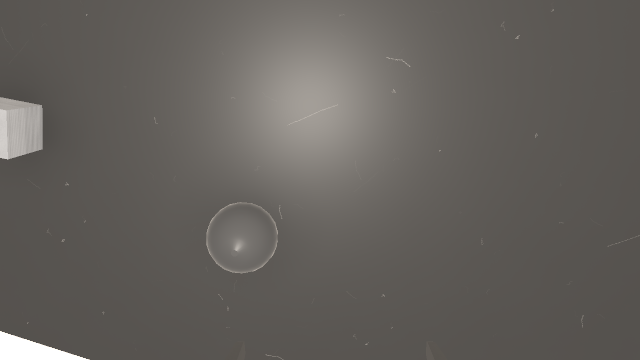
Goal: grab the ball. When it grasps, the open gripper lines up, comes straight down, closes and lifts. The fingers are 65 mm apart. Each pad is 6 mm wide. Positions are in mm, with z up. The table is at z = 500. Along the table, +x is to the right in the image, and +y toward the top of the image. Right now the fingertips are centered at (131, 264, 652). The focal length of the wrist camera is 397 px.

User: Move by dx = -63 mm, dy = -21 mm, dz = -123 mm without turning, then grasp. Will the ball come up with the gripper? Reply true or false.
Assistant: true

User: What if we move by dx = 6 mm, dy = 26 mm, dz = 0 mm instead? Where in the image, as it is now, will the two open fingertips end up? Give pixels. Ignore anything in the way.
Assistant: (259, 284) and (450, 283)

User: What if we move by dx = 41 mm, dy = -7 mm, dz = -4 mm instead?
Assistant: (358, 358) and (535, 358)

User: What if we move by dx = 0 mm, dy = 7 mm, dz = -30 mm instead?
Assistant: (258, 286) and (411, 285)

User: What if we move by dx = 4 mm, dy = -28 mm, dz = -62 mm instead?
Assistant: (278, 312) and (402, 312)

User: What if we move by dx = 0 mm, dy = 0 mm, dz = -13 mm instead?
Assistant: (251, 324) and (418, 324)

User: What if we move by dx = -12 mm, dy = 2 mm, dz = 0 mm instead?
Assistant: (212, 340) and (393, 341)

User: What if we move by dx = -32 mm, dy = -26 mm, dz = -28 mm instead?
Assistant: (189, 352) and (333, 352)
